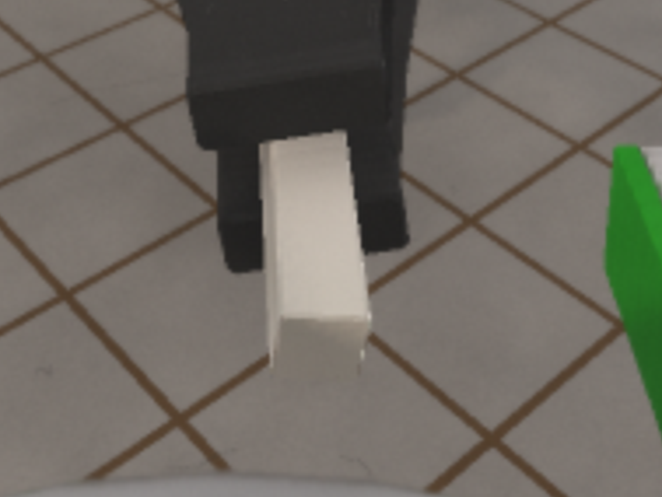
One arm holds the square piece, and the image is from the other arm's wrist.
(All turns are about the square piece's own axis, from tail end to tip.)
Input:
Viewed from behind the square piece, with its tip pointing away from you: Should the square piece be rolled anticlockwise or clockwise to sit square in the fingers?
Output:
Clockwise
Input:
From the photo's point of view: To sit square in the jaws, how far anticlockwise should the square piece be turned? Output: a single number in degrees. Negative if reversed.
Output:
16
